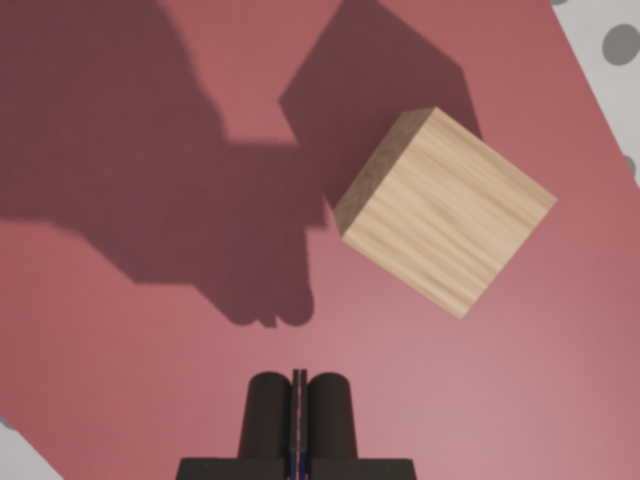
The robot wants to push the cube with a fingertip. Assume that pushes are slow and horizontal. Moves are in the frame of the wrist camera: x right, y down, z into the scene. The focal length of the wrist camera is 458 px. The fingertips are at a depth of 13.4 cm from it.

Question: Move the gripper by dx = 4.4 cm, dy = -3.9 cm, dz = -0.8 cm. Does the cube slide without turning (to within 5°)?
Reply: No

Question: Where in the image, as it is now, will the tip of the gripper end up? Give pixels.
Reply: (456, 255)

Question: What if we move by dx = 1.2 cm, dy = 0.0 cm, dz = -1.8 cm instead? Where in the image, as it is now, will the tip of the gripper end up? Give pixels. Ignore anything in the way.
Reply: (342, 409)

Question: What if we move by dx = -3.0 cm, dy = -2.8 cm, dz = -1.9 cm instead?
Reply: (174, 301)

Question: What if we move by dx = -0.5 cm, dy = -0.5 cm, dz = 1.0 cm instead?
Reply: (284, 362)

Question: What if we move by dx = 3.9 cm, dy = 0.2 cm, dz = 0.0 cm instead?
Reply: (430, 392)
